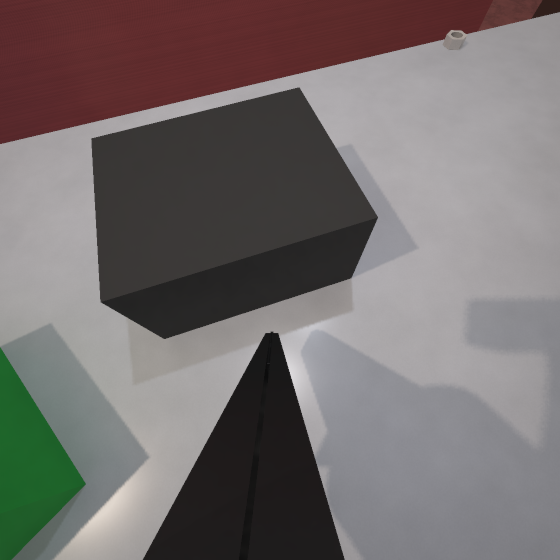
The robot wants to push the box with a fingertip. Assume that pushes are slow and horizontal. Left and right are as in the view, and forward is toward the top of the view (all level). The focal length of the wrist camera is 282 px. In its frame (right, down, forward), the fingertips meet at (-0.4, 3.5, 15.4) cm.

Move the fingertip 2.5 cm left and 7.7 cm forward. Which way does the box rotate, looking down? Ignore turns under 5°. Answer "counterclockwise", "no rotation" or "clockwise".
no rotation

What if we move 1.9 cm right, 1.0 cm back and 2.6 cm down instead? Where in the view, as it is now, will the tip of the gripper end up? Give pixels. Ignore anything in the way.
(306, 369)

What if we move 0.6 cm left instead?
(260, 344)

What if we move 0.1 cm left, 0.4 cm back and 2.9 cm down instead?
(273, 360)

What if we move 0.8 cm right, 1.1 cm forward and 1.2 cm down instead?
(286, 330)
